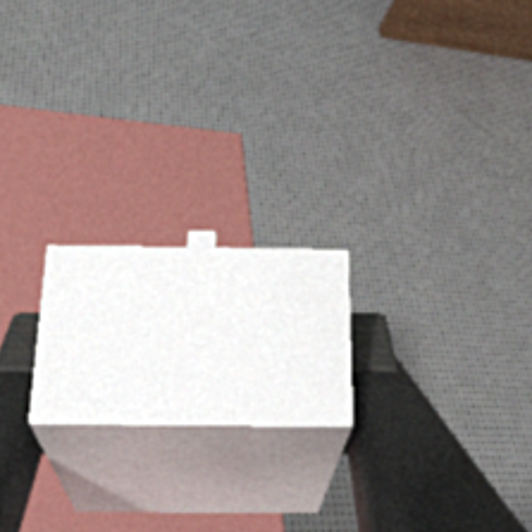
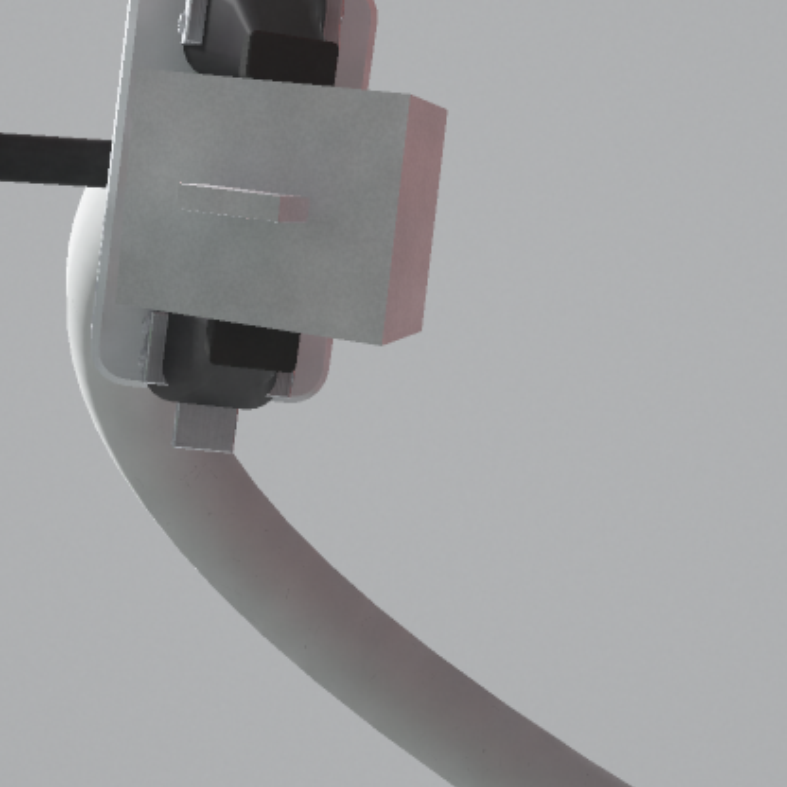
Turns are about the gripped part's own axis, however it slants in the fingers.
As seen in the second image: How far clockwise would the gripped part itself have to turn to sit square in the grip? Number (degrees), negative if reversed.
2
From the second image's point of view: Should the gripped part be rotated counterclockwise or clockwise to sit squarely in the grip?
clockwise
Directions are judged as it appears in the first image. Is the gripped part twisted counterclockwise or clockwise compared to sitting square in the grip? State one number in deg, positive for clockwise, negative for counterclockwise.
2
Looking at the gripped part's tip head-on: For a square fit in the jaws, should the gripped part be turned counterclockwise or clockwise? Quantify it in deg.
clockwise, 2 deg
